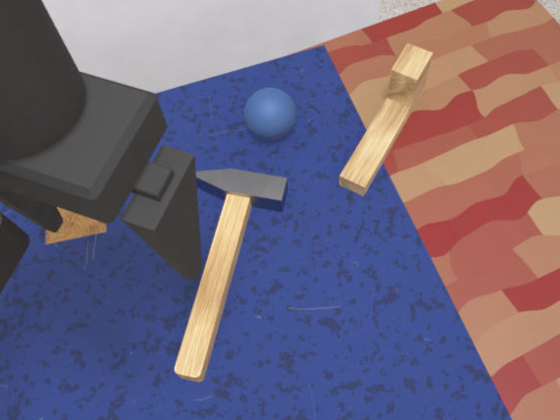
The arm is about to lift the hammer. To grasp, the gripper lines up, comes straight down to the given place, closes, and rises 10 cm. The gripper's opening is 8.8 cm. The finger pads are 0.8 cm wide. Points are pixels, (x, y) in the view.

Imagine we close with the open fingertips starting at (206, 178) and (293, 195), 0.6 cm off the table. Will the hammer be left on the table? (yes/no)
yes
